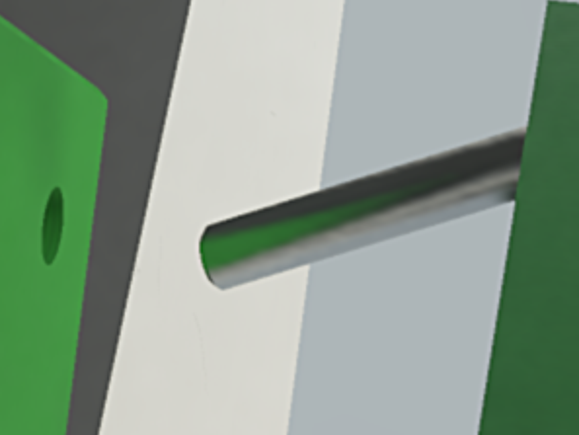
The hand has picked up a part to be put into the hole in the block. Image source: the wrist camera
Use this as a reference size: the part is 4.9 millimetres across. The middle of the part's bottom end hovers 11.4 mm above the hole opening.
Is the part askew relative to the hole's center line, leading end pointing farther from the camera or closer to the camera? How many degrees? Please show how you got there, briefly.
If it were straight, the part would be seen about 80° from end-on
It's seen about 69° from end-on
Its back end leans 80 - 69 = 11° closer to the camera, so its leading end points farther from the camera
Answer: farther, 11°
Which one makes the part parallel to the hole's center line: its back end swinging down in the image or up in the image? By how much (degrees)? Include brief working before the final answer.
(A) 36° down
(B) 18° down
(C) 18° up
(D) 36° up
Leading end at (210, 259)
20 mm back along its center line: (464, 180)
If it were straight, that would be at (481, 268)
The difference has a component of 86.4 px up in the image
At about 14.05 px/mm, that's 86.4 / 14.05 = 6.1 mm
Its back end leans asin(6.1 / 20) = 18° that way, so its leading end points down in the image
Answer: B
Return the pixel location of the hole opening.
(52, 225)
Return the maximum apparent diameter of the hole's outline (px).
79 px
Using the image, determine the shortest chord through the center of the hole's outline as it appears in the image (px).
20 px
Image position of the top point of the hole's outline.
(57, 186)
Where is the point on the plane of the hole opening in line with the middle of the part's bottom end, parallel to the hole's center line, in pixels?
(55, 253)
